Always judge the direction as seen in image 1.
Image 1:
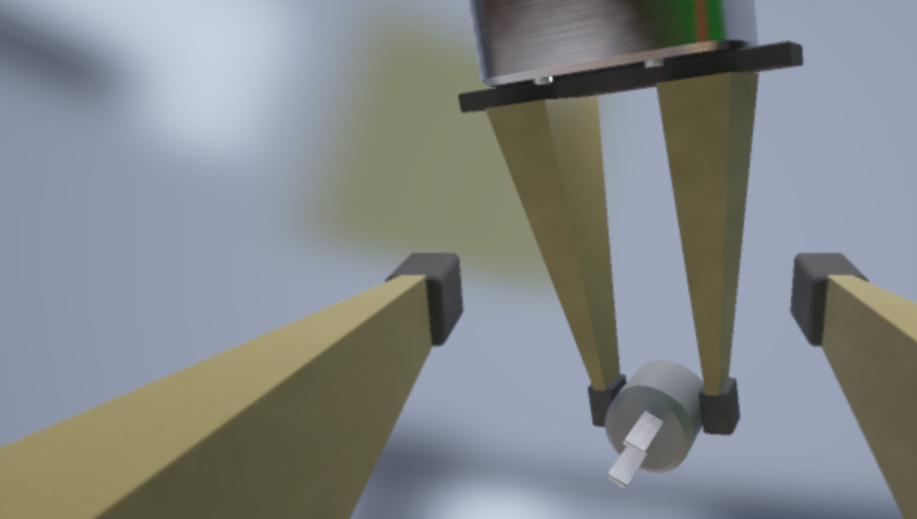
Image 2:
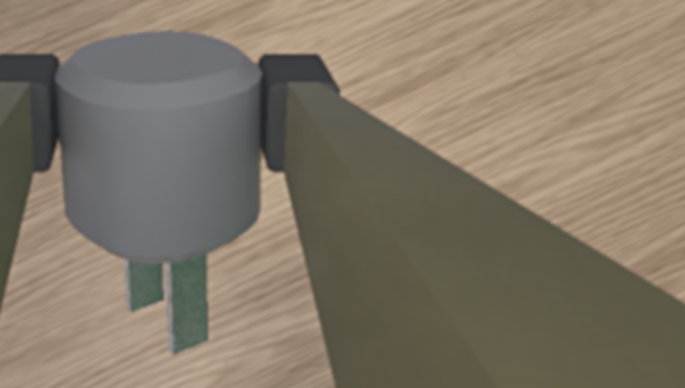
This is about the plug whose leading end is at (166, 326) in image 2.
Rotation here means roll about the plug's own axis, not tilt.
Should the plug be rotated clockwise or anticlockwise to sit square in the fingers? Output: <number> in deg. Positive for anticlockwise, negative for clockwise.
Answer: 31
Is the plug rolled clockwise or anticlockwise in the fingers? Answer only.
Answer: clockwise
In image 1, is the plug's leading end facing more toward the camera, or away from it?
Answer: toward
